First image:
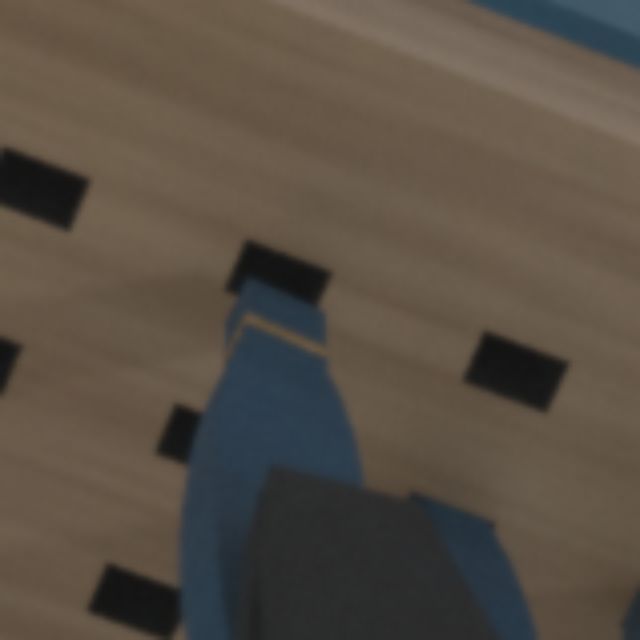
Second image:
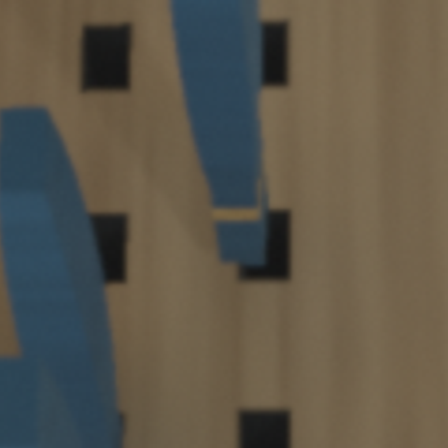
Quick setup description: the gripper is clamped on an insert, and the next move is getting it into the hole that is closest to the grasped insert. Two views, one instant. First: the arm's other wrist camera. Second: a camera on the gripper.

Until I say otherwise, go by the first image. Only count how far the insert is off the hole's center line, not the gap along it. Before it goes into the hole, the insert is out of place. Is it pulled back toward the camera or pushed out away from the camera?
Pushed out
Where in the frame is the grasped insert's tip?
[275, 315]
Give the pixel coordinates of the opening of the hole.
[278, 281]
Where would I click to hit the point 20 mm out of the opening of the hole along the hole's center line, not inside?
[277, 438]
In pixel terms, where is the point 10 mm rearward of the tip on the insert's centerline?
[275, 391]
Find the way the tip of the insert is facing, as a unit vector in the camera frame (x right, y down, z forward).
[-0.01, -0.24, 0.97]
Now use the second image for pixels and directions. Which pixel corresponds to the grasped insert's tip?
[244, 233]
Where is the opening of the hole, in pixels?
[264, 245]
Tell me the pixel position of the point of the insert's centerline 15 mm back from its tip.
[227, 89]
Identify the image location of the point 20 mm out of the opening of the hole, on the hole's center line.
[243, 51]
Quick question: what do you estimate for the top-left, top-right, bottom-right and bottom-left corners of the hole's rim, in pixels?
[238, 209], [290, 208], [290, 280], [237, 281]
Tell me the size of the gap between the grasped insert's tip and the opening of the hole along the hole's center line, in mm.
2 mm
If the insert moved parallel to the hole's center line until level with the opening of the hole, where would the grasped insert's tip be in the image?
[246, 250]
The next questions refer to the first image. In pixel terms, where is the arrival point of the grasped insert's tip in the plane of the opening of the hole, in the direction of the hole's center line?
[275, 301]
